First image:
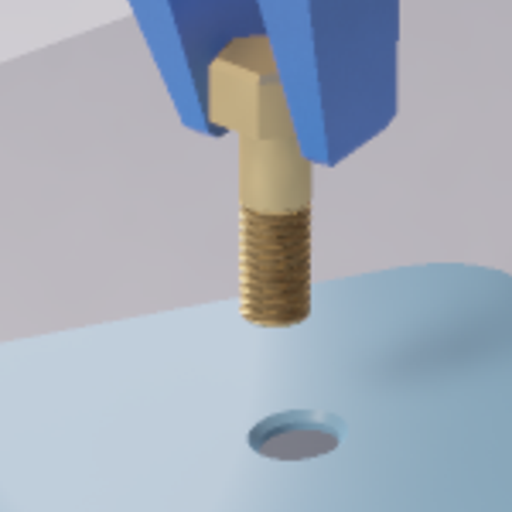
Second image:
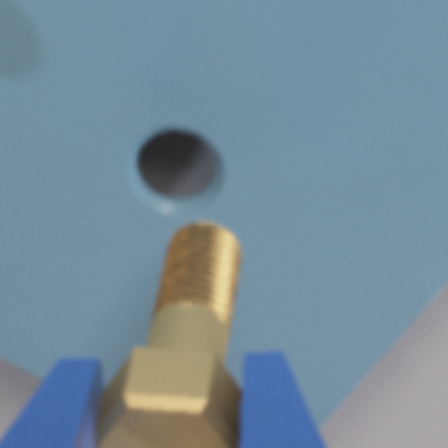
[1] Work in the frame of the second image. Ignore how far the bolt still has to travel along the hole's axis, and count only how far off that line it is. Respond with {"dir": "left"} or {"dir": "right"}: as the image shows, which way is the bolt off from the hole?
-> {"dir": "right"}
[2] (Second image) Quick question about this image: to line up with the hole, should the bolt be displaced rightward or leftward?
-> It should be displaced leftward.
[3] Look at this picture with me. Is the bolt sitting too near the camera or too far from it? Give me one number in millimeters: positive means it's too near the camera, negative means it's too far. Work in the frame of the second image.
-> -2 mm
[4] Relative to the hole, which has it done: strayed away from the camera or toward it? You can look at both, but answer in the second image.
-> away
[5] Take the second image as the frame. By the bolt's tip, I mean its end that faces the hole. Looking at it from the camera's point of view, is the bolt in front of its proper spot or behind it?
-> behind
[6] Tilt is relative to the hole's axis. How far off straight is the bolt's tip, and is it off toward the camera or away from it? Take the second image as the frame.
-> 6°, toward the camera
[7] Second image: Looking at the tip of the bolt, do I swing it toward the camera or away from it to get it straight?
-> Away
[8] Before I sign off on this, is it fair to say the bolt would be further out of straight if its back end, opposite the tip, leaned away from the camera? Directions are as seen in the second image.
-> Yes
